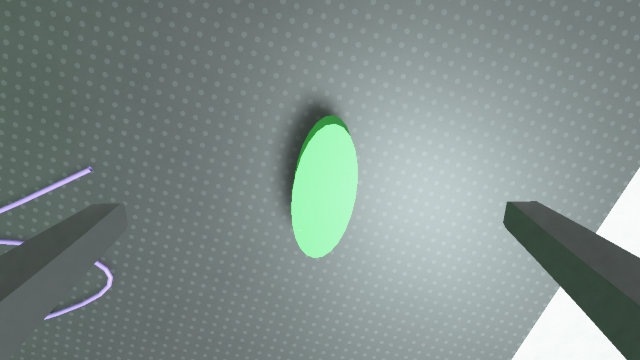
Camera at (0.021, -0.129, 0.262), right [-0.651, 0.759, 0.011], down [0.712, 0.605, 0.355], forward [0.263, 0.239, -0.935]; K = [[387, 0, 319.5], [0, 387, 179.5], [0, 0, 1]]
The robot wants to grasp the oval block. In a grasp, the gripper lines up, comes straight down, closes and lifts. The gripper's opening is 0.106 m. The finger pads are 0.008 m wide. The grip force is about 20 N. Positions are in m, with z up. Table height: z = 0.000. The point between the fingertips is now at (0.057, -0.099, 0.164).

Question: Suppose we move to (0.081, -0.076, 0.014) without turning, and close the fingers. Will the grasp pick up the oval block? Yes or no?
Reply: Yes

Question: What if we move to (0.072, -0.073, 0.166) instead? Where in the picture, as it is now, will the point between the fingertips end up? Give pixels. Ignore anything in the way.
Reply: (350, 301)

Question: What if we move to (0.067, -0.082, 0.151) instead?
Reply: (336, 244)

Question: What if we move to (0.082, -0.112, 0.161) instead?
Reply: (228, 241)

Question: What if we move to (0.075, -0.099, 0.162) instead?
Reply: (276, 253)

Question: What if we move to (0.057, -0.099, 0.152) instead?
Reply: (316, 195)

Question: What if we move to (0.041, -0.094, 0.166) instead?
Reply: (367, 185)

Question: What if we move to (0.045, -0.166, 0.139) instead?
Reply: (167, 12)
